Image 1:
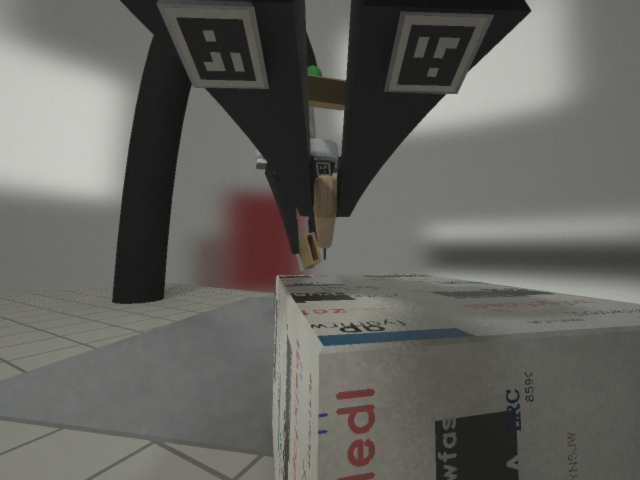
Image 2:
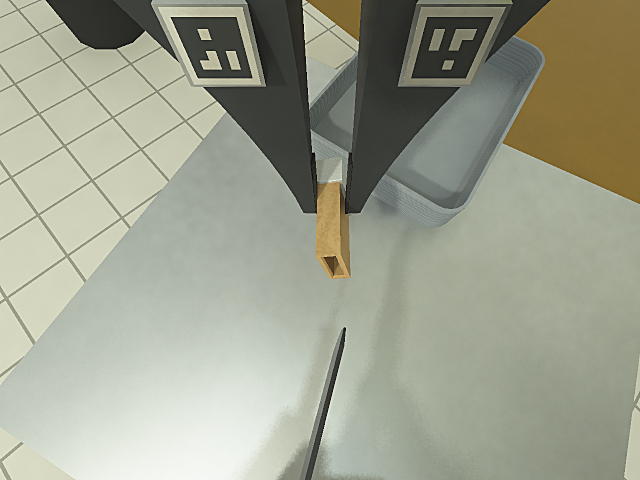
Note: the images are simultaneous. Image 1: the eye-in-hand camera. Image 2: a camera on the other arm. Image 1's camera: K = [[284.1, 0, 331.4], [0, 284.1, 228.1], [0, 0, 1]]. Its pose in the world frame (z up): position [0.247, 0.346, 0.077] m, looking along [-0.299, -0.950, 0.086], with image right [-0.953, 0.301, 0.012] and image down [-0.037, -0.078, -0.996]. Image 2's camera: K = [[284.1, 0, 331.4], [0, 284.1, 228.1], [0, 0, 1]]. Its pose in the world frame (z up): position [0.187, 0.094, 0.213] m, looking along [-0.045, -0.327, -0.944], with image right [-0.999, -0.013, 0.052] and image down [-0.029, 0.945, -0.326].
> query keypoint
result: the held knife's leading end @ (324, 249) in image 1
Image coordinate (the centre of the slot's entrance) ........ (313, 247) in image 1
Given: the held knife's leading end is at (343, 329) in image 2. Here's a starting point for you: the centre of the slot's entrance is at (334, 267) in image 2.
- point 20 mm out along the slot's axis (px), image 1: (318, 243)
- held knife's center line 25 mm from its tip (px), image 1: (324, 244)
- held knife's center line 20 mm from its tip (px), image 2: (330, 378)
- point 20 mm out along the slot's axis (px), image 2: (334, 311)
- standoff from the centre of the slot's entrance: 26.1 mm
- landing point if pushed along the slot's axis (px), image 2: (342, 272)
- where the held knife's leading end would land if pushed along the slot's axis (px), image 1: (317, 253)

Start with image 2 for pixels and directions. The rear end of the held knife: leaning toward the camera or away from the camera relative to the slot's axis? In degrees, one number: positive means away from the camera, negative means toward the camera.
-0.6

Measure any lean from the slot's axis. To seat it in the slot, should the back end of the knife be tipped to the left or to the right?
right

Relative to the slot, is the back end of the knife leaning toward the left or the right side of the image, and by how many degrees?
Toward the left side, 15.9 degrees

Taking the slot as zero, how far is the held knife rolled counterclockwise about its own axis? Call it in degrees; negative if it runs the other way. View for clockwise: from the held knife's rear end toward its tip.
-16.7

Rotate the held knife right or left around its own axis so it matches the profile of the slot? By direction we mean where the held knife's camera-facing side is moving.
left

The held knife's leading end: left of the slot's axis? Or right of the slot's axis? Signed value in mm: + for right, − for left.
3.8

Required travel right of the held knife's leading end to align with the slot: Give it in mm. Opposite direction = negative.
-3.8

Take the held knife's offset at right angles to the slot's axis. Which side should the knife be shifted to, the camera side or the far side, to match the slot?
The camera side, 6.4 mm.

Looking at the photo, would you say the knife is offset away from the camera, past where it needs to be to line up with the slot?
Yes

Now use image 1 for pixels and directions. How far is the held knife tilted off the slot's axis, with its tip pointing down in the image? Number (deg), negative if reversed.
-1.3

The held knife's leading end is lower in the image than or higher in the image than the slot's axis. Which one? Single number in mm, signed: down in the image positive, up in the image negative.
5.9

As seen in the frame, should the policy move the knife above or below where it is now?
Above
